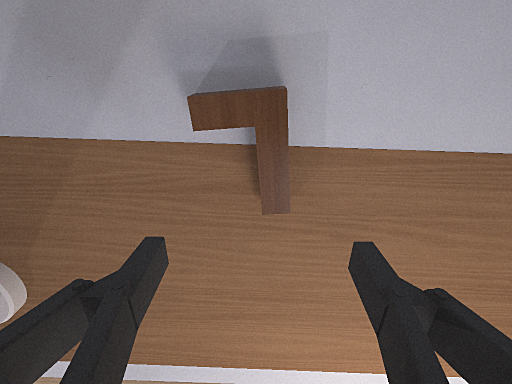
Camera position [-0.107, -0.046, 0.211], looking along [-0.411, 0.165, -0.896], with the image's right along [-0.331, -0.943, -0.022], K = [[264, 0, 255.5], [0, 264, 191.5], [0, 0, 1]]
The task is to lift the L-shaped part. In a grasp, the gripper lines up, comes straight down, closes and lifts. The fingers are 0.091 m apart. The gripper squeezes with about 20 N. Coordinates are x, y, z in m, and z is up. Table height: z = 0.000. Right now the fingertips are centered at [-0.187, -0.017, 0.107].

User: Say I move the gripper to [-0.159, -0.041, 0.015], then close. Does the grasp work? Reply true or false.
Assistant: false

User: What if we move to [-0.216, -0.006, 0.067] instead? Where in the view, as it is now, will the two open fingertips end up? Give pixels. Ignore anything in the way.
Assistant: [190, 249] and [324, 252]

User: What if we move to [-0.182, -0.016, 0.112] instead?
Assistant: [157, 250] and [350, 254]
